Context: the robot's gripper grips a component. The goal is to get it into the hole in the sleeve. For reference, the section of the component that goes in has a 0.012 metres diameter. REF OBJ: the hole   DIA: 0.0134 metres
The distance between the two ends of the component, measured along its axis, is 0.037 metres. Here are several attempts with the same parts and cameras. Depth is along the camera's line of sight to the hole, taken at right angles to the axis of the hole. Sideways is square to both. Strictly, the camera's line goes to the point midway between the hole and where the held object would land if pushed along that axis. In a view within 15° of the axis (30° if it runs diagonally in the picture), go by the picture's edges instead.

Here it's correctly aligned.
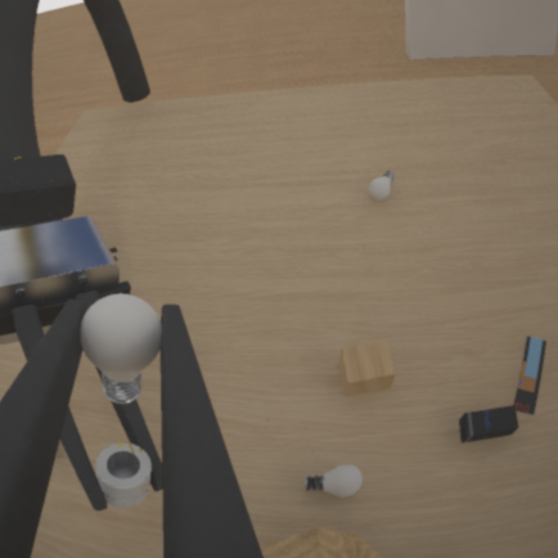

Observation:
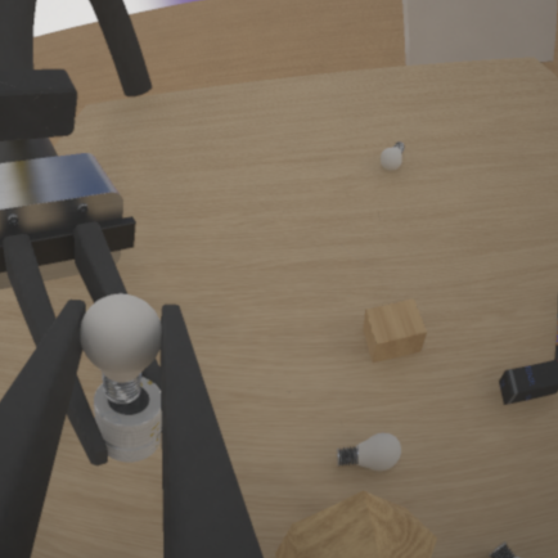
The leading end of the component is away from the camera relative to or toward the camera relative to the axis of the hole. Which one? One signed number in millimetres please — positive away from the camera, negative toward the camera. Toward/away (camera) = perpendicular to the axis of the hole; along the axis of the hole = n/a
1.3

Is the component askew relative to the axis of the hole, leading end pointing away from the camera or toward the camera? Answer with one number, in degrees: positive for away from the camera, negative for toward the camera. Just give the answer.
3
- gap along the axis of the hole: 3.3 mm

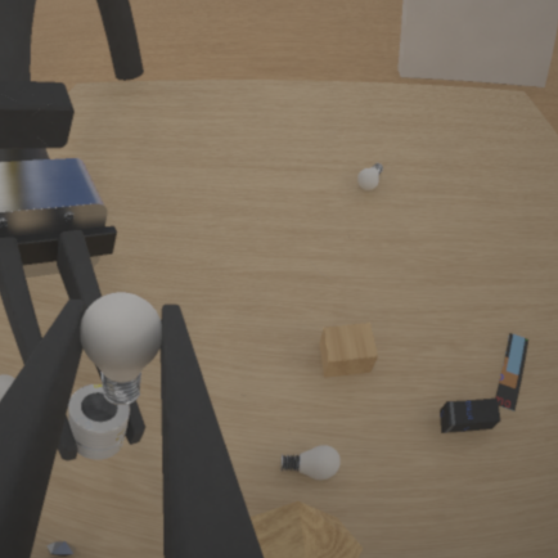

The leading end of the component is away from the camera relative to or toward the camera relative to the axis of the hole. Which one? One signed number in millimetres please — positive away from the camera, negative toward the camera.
-8.7

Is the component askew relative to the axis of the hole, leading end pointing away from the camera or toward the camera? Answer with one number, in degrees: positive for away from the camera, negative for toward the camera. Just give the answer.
-3
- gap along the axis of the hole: 23.6 mm

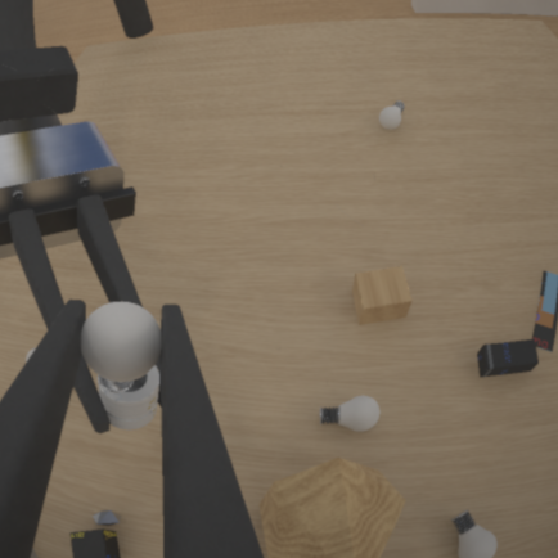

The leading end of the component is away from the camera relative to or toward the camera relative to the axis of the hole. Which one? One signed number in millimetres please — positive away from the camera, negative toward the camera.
-7.1

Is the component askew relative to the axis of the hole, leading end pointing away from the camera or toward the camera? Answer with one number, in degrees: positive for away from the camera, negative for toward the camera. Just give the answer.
10
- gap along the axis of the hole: 10.8 mm

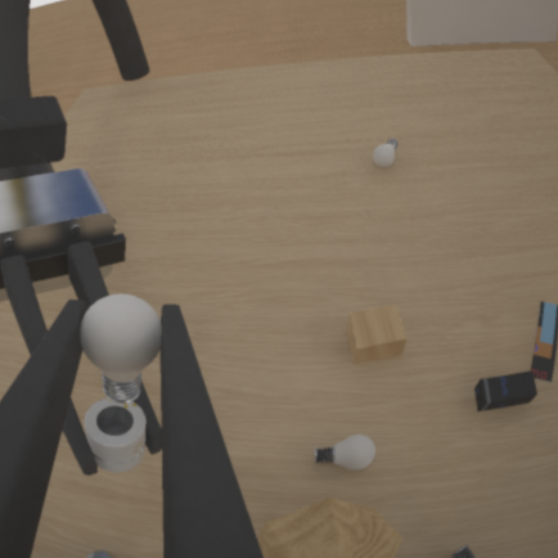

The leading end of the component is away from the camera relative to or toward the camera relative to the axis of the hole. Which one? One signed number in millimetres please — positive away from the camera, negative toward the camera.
-3.8

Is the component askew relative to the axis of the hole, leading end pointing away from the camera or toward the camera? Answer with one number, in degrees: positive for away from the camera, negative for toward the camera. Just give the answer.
-1
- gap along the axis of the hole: 24.9 mm

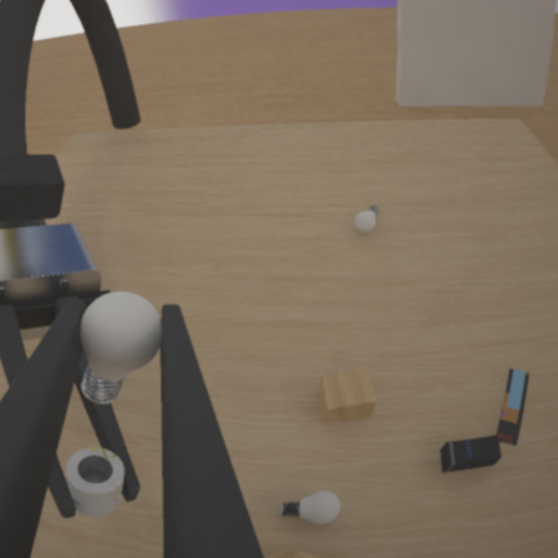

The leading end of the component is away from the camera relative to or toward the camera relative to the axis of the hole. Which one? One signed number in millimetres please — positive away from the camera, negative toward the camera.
0.5
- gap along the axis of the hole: 48.3 mm

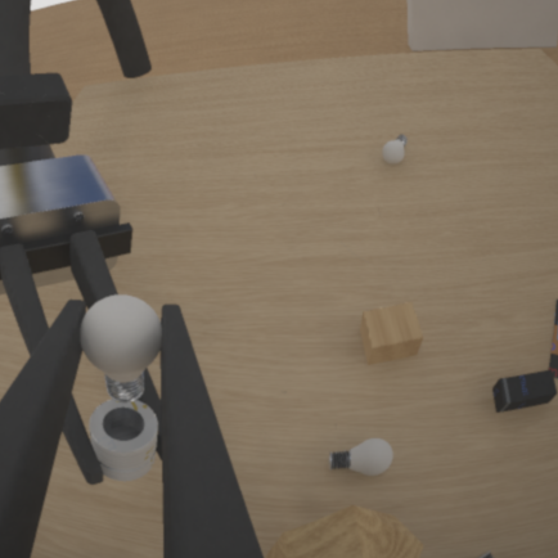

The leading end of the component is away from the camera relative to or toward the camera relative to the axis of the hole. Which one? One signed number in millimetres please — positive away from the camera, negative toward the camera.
7.1

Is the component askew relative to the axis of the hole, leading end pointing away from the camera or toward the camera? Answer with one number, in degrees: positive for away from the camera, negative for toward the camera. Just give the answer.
1
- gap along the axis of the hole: 10.1 mm

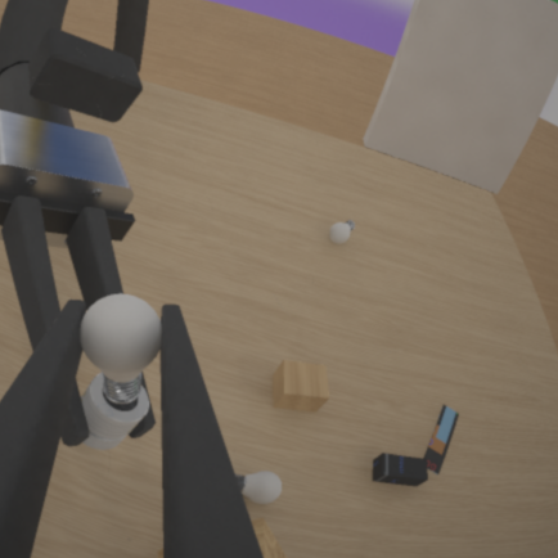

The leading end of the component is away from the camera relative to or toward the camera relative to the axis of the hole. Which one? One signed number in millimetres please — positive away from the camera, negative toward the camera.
-8.2

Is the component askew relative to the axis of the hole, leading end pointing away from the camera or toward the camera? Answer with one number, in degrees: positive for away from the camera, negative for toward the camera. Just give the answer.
11
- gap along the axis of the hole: 12.1 mm
